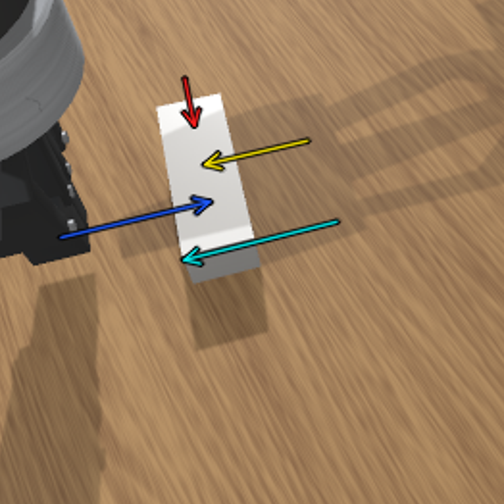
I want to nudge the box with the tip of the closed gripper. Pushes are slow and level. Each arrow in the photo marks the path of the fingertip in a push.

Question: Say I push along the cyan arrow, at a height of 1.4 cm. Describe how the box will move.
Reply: It slides, and turns clockwise by about 45° (seen from above).
